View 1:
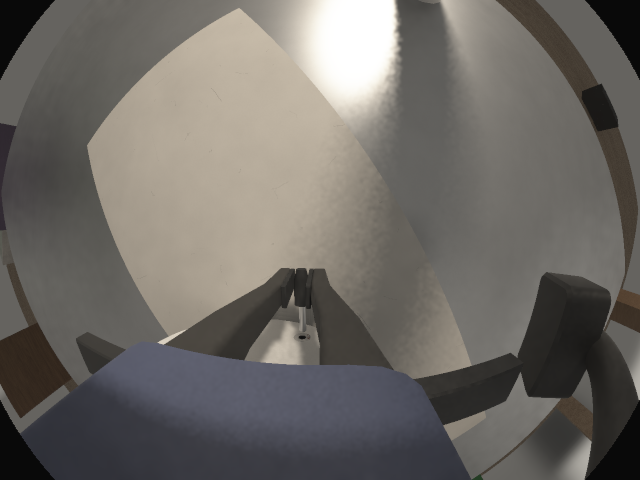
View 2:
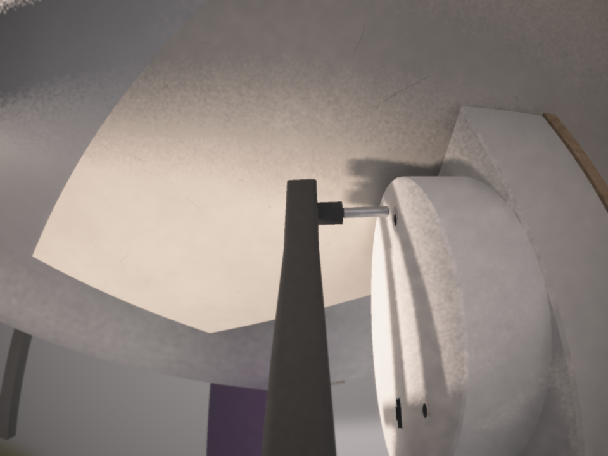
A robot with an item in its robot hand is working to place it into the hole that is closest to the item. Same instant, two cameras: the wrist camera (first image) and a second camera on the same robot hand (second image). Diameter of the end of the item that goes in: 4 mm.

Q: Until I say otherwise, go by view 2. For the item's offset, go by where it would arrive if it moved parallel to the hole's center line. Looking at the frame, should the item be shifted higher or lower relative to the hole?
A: Lower
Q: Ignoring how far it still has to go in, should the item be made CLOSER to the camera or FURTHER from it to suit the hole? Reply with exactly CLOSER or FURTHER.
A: CLOSER
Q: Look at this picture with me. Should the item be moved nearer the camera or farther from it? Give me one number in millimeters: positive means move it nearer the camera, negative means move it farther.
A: +2.2 mm
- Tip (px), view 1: (303, 331)
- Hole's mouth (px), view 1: (302, 337)
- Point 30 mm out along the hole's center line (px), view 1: (300, 290)
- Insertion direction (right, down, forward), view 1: [0.01, 0.99, 0.11]
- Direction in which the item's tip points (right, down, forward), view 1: [0.00, 0.99, 0.11]
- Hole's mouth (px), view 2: (395, 220)
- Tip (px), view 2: (388, 211)
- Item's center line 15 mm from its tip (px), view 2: (350, 212)
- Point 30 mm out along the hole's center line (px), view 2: (316, 223)
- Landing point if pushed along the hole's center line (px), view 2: (393, 211)
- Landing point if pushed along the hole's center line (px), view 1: (303, 333)
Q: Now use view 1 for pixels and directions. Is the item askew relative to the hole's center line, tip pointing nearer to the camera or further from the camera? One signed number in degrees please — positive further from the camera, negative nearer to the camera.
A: 0
